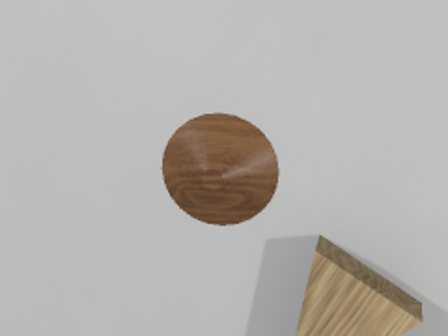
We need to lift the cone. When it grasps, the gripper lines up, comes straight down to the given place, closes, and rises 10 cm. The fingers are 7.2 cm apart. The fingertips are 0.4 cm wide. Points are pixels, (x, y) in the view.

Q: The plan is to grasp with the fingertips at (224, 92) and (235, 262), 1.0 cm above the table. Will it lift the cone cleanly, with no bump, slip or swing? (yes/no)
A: no
